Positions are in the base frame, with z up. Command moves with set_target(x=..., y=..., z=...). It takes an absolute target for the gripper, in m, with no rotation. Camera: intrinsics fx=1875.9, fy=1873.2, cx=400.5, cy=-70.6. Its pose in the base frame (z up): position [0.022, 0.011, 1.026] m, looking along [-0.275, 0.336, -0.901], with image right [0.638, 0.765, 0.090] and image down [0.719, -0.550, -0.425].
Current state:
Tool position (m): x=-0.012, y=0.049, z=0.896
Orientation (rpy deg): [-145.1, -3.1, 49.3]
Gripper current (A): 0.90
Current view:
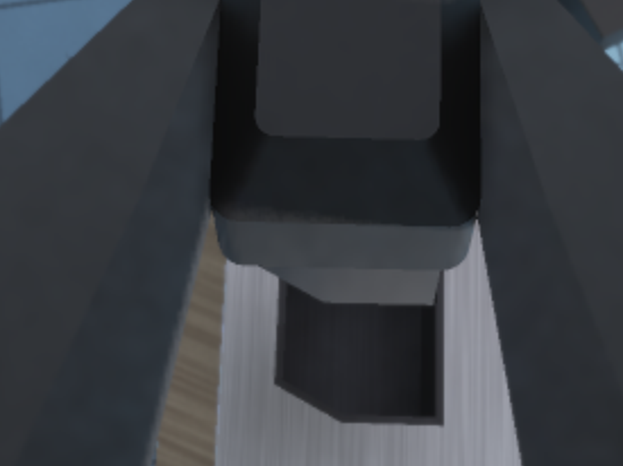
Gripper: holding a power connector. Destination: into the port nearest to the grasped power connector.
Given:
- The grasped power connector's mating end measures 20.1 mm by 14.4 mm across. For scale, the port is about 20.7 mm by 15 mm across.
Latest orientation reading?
[-145.1, -3.1, 49.3]
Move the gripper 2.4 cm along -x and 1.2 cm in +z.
set_target(x=-0.036, y=0.049, z=0.908)
